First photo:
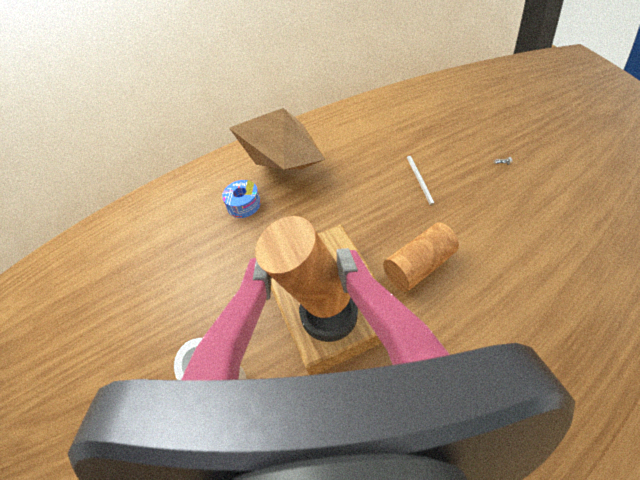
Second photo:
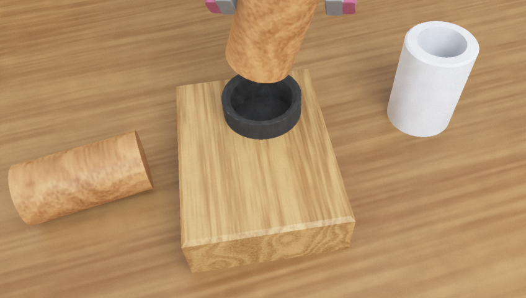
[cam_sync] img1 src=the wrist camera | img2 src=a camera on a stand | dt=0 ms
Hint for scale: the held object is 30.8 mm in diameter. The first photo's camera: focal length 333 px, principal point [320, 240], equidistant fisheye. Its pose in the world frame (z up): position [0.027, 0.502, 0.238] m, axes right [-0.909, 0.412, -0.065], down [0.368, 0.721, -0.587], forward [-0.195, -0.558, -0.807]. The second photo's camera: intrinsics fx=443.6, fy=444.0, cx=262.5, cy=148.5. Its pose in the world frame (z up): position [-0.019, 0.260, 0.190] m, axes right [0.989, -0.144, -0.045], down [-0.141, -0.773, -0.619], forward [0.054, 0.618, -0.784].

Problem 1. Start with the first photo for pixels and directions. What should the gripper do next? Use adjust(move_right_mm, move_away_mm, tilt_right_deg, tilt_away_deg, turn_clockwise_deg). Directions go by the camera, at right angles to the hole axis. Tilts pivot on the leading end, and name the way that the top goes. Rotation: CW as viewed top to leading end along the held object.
adjust(0.0, 0.1, 17, 1, 0)
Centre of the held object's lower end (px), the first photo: [326, 293]
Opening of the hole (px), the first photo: [328, 308]
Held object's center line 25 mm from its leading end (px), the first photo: [311, 275]
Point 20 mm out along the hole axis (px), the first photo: [327, 295]
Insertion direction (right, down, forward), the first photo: [0.06, 0.59, 0.81]
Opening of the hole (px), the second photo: [261, 94]
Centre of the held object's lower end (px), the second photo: [259, 58]
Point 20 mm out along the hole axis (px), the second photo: [259, 63]
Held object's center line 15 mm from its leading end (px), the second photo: [267, 32]
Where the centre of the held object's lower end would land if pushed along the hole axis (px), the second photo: [261, 94]
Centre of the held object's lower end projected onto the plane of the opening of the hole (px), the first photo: [328, 309]
